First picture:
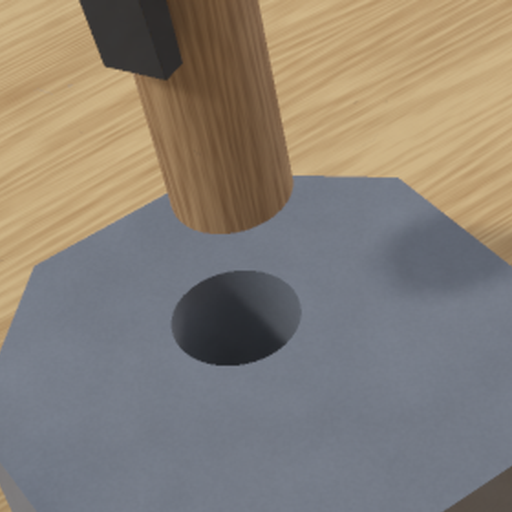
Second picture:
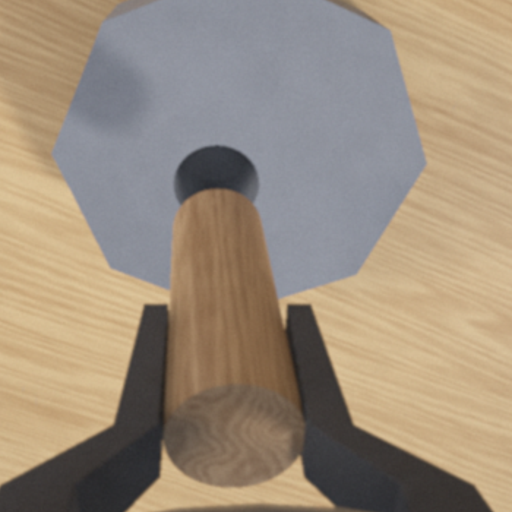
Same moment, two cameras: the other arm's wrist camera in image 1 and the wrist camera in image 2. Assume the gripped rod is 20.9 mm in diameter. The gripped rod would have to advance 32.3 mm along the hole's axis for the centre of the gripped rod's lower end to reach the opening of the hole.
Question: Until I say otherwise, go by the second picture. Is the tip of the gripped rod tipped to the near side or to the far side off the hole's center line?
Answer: Near side
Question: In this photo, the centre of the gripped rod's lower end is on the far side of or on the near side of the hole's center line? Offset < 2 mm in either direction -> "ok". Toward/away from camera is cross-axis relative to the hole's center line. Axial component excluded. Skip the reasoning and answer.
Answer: Near side
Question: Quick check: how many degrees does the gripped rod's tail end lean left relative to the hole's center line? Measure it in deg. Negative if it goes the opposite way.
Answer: -2
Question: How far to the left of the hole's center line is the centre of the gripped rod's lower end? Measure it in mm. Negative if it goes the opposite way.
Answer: 0
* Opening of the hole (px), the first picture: (235, 316)
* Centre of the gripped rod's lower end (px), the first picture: (231, 190)
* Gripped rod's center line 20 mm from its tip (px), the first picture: (208, 94)
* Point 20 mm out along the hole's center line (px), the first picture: (219, 238)
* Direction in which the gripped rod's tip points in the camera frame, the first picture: [0.17, 0.61, 0.77]
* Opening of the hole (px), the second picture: (216, 184)
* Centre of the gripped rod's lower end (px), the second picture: (217, 228)
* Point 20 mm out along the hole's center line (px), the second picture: (217, 219)
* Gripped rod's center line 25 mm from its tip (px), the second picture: (223, 296)
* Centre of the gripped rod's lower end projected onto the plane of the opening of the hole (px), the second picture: (215, 170)
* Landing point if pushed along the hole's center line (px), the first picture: (256, 323)
